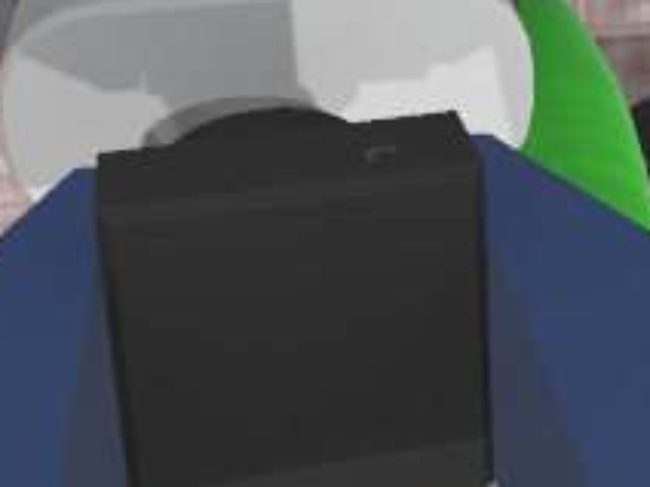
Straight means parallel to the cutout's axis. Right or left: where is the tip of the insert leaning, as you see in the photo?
left

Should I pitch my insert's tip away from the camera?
No.

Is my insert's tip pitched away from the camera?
Yes.

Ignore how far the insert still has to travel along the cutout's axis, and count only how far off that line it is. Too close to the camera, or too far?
Too close.

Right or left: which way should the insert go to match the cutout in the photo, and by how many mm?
Left, 2 mm

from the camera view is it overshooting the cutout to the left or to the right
to the right
